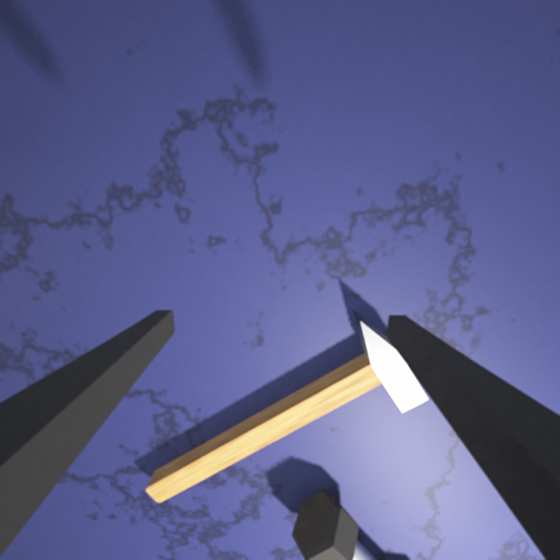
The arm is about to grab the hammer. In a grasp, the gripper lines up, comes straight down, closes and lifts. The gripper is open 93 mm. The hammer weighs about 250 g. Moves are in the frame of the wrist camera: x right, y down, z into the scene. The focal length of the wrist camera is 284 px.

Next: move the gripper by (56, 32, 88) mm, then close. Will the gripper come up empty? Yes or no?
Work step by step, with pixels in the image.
Open fingertips: (292, 346) and (417, 349)
Their height above the table: 6 mm
Way in: clear.
The fingers overlap it by 15 mm from their tips.
Width at the pads: 27 mm
Once gripped, the pads press on it about 15° from head-on.
Weight: about 250 g
Center of mass: (367, 376), 23 mm horizontally from the middle of where it's gripped
The pads can hold that.
Answer: No

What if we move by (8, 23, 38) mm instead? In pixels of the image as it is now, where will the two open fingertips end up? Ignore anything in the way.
(212, 351) and (375, 355)

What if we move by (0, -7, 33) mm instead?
(196, 299) and (364, 303)

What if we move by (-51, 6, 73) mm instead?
(140, 313) and (274, 316)

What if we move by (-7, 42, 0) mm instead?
(158, 416) and (371, 421)

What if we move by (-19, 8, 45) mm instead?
(170, 322) and (326, 325)

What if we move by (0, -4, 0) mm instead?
(174, 311) and (387, 316)

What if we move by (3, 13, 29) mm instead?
(199, 336) and (373, 340)

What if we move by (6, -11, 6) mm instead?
(192, 294) and (396, 298)
